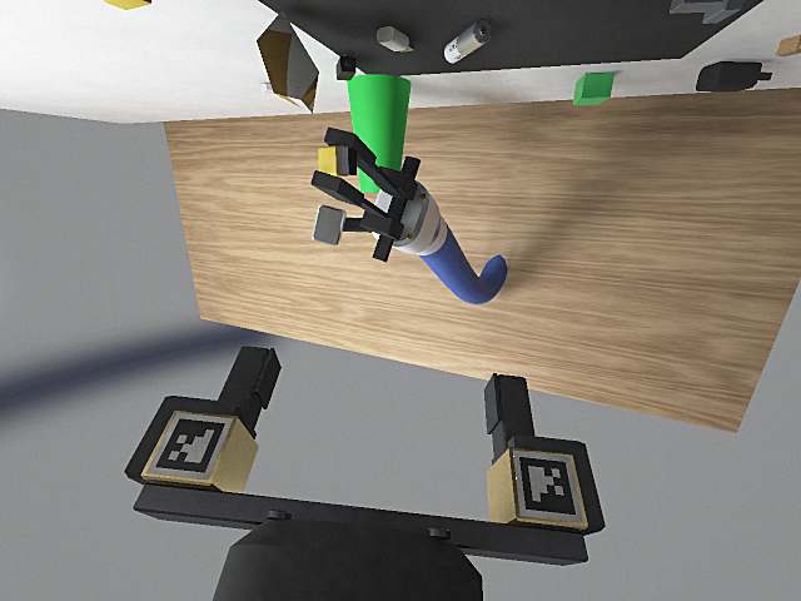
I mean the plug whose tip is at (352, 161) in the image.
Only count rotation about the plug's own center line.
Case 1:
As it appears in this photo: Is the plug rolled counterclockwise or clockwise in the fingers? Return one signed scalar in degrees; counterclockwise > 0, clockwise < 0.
22
